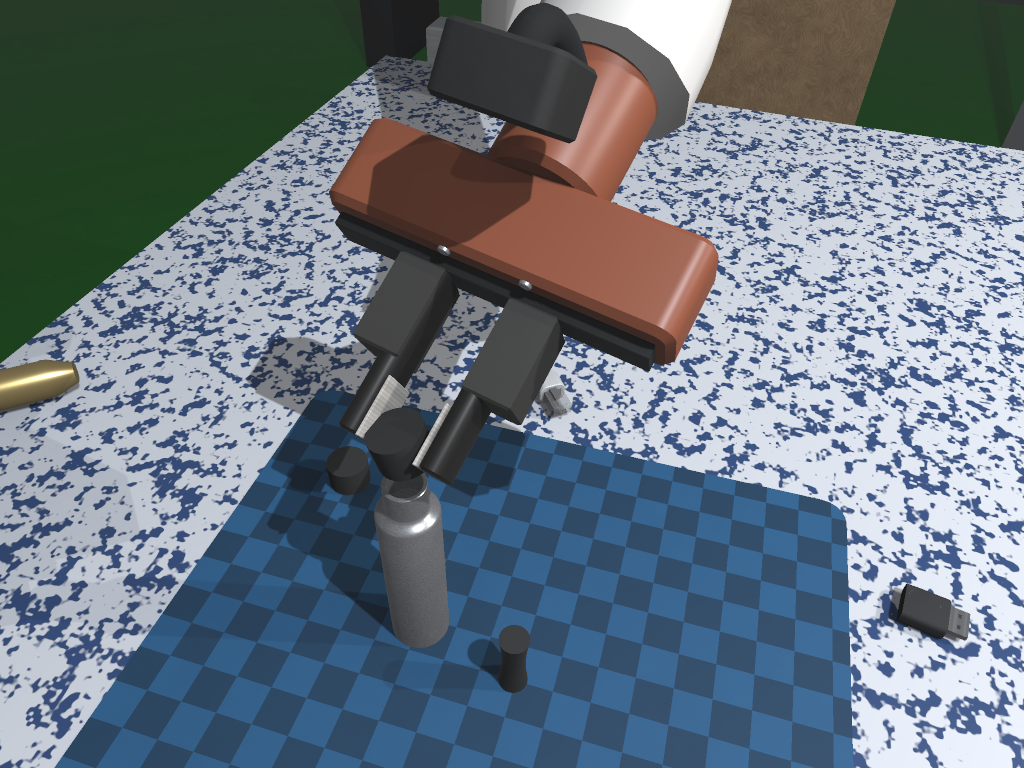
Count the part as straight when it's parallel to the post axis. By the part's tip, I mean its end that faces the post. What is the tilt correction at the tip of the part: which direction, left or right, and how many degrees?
Left, 14°
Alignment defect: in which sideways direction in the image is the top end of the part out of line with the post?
Left
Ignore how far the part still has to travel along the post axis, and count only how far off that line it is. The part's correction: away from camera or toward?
Away from the camera.
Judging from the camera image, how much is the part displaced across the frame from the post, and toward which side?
2 mm toward the right
